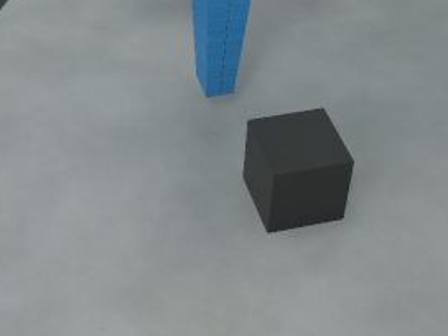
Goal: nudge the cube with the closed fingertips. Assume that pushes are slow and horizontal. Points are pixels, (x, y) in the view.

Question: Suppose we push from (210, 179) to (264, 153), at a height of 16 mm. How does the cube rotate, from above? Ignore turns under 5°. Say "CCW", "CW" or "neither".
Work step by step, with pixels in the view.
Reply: In the view, it goes mostly right.
The center of mass is at (295, 169).
The push's line passes above the center of mass.
Pushing right, above the center of mass, turns it clockwise.
Answer: CW
